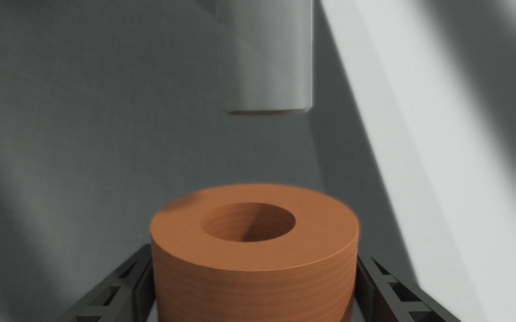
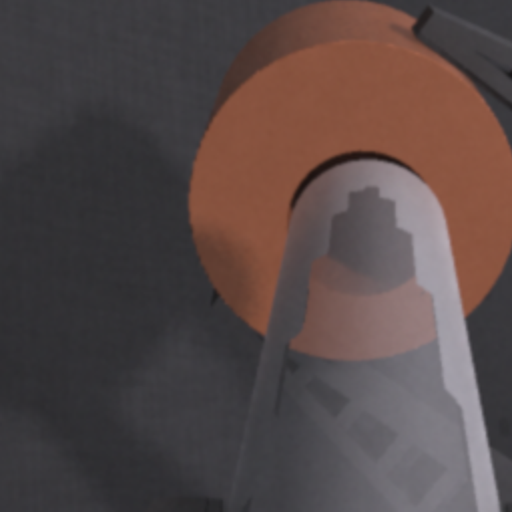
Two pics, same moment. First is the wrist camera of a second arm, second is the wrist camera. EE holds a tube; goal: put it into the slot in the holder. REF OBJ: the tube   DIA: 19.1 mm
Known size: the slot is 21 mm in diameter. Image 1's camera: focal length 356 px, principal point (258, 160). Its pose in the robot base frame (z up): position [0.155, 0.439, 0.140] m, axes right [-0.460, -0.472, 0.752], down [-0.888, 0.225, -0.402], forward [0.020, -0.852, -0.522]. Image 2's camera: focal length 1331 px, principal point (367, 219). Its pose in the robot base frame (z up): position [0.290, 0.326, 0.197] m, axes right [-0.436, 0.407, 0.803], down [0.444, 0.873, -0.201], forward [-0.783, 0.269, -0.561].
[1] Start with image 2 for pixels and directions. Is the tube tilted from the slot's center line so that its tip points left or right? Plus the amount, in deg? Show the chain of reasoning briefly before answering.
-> Tip at (367, 235)
50 mm back along its center line: (365, 404)
If it were straight, that would be at (392, 406)
The difference has a component of 26.7 px left
At about 11.82 px/mm, that's 26.7 / 11.82 = 2.3 mm
Its rear end leans asin(2.3 / 50) = 3° that way, so its tip points right
Answer: right, 3°
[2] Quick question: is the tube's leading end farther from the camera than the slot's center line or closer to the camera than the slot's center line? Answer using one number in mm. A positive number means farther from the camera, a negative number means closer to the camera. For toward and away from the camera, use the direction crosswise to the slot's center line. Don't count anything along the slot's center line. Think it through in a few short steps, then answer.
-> Image 2: tip at (367, 235), slot at (362, 224)
Image 1: tip at (266, 111), slot at (248, 219)
Let g be the gap along the axis, d the offset away from image 2's camera, and s the offset to the right in image 2
s ≈ 0.5 mm
In image 2 it looks 1.3 mm out along the axis: 0.28 g + 0.96 d = 1.3
In image 1 it looks 22.7 mm out along the axis: 0.91 g - 0.28 d - 0.29 s = 22.7
Solving: g = 23.4 mm, d = -5.5 mm
Answer: -5.5
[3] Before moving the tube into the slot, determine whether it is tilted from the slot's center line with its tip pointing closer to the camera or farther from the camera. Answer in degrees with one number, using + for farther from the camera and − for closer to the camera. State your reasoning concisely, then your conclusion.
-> If it were straight, the tube would be seen about 17° from end-on
It's seen about 17° from end-on
Its rear end leans 17 - 17 = 0°
Answer: 0
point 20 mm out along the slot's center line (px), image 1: (246, 129)
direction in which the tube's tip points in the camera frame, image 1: [0.03, 0.98, 0.22]
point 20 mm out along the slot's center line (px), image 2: (368, 270)
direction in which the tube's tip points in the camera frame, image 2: [0.00, -0.27, 0.96]
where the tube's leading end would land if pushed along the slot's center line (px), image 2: (360, 186)
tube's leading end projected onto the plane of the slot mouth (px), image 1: (266, 213)
